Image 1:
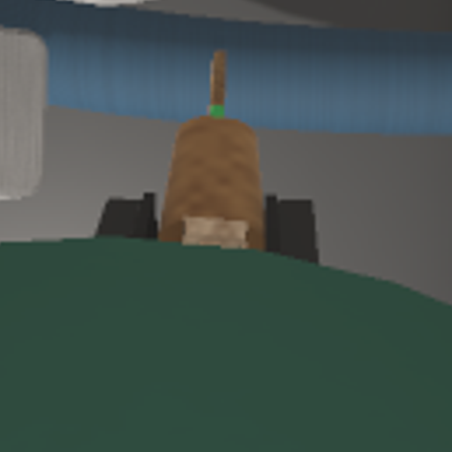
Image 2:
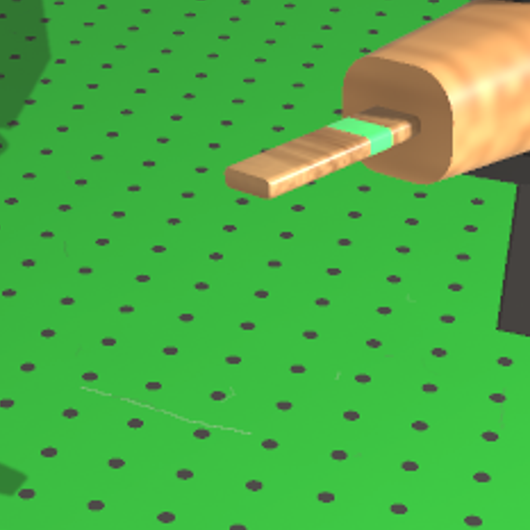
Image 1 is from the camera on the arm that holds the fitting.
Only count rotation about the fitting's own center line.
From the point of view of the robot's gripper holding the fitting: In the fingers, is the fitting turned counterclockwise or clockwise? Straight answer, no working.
clockwise

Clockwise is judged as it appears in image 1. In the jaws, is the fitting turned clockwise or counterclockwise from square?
clockwise

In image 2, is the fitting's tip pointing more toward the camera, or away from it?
toward
